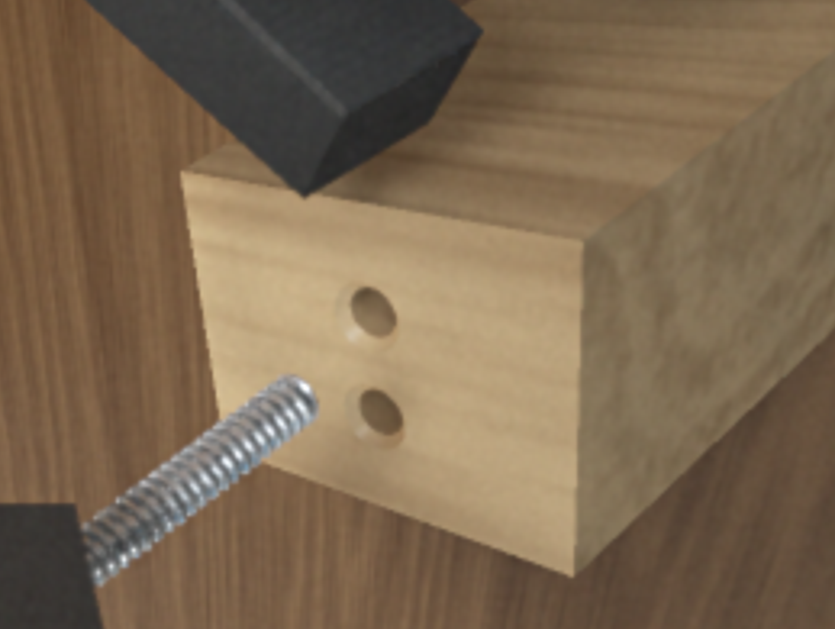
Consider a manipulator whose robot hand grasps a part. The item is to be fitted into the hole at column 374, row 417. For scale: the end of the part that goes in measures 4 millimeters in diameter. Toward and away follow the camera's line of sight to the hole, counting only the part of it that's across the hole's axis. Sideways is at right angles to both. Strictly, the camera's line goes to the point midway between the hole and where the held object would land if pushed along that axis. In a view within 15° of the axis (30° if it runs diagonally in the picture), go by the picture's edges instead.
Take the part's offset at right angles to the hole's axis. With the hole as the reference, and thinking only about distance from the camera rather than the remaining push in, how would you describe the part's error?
Closer to the camera than the target

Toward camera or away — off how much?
13.9 mm toward the camera.

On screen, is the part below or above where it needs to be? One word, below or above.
above

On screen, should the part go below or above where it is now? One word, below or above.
below

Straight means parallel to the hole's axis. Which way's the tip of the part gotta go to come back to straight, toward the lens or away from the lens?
Away

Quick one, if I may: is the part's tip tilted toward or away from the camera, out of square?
Toward

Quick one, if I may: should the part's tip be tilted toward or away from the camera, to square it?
Away
